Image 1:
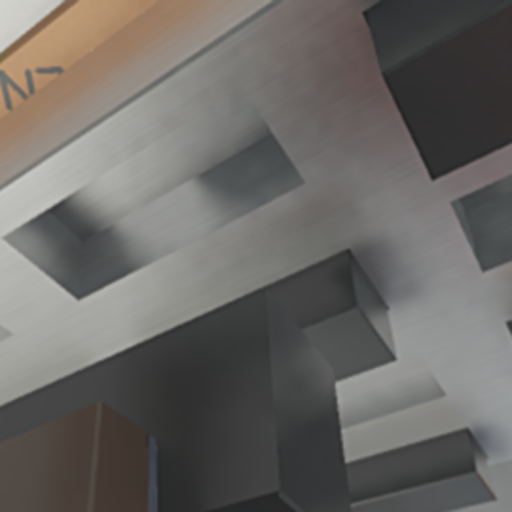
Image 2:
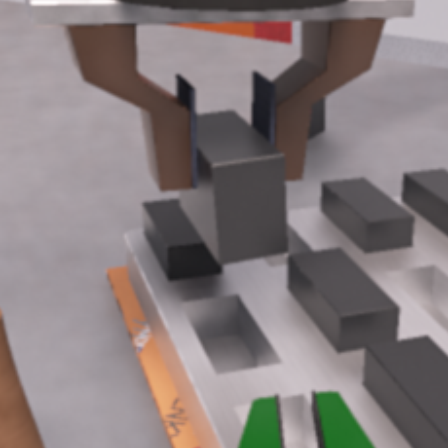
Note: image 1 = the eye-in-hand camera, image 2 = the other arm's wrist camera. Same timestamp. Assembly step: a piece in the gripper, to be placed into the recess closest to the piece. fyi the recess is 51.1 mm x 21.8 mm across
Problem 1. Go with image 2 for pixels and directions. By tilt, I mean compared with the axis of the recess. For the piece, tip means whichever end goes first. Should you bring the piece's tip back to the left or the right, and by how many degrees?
The left, 2°
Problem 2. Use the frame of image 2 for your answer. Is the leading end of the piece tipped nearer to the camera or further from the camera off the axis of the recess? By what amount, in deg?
1° further
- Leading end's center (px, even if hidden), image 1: [153, 388]
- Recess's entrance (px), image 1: [147, 211]
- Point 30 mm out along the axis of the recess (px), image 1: [146, 347]
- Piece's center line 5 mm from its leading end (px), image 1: [152, 415]
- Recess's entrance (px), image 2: [228, 331]
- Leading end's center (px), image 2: [230, 228]
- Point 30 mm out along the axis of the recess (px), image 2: [225, 249]
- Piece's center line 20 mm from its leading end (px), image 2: [226, 167]
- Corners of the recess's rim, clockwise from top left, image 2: [179, 302], [237, 294], [283, 363], [216, 374]
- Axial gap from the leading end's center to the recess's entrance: 36.7 mm
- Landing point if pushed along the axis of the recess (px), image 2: [233, 330]
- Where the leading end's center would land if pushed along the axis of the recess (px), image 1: [152, 218]
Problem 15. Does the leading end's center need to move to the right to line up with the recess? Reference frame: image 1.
No
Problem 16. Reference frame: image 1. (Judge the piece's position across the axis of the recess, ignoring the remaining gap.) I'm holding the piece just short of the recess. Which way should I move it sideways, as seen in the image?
Left.
